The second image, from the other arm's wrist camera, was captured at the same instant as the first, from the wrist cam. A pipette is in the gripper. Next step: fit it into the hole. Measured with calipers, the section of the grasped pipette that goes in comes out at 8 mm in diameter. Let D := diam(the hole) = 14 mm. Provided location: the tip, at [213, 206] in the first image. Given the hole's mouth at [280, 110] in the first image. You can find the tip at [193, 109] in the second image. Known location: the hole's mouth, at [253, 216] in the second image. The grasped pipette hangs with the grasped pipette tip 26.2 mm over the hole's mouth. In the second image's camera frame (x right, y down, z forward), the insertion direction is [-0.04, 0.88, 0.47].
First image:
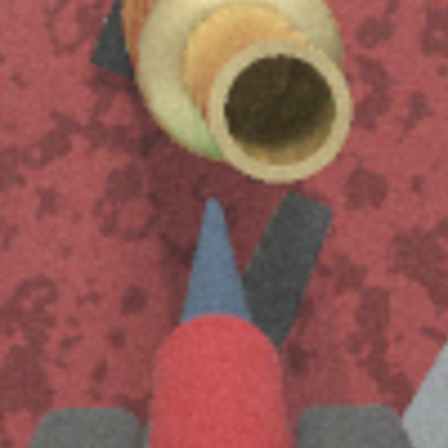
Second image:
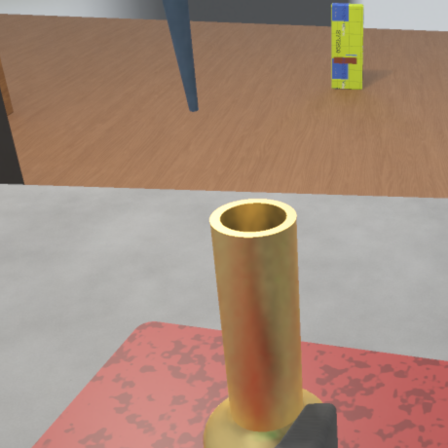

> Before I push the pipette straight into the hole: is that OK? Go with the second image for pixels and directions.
Not yet. Swing the pipette's back end 3.0° to the right and 6.1° further from the camera, pivoting on its tip. Move the pipette 9.4 mm to the right and 8.4 mm further from the camera. Then slide it straight in.
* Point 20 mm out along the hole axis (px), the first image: [298, 132]
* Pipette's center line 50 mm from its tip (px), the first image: [217, 365]
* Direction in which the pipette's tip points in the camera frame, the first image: [0.03, -0.11, 0.99]
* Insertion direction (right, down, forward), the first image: [-0.03, -0.01, 1.00]
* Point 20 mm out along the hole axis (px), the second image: [247, 126]
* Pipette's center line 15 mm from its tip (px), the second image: [179, 24]
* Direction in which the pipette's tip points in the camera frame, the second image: [-0.02, 0.82, 0.57]
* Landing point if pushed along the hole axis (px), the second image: [208, 239]
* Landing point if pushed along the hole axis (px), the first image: [198, 168]
